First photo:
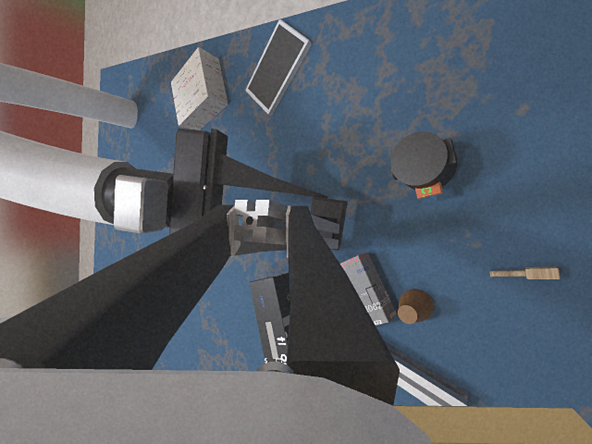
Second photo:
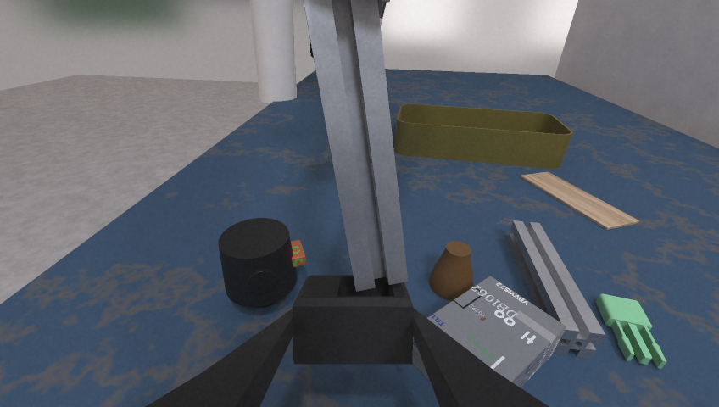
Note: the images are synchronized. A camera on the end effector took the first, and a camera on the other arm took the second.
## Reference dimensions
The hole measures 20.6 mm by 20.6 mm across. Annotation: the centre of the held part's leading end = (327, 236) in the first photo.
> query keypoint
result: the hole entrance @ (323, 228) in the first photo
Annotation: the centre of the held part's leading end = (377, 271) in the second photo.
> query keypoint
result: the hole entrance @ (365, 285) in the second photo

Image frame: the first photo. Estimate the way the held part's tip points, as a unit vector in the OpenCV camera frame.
[0.45, 0.10, 0.89]
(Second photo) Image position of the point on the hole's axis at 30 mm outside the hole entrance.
(365, 210)
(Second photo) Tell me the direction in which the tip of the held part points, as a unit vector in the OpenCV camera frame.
[0.14, 0.92, 0.36]
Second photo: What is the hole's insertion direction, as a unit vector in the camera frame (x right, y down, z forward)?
[0.00, 0.99, 0.11]
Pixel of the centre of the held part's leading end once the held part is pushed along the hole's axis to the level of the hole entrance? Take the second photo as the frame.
(377, 282)
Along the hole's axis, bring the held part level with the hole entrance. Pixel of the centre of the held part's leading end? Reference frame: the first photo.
(327, 235)
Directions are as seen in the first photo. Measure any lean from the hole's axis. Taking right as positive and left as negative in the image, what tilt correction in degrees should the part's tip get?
-14°
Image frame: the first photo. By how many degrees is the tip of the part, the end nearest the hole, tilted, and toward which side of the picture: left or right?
14° to the right
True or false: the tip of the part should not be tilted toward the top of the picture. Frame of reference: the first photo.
False
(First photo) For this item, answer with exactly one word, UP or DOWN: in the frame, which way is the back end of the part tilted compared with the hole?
UP
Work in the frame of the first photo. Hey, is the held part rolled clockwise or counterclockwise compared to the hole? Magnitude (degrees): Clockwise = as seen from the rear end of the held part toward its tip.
counterclockwise, 6 deg
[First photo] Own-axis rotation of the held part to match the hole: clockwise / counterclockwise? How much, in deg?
clockwise, 6 deg
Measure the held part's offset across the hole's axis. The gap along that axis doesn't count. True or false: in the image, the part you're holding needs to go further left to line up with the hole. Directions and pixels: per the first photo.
True
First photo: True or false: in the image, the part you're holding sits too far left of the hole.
False
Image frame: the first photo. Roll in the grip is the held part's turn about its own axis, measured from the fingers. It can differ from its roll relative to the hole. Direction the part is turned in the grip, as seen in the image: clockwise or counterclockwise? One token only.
clockwise
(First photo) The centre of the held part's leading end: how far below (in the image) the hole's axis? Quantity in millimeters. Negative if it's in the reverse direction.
+5.5
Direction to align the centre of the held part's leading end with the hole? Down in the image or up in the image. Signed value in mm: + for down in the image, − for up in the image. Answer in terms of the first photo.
-5.5
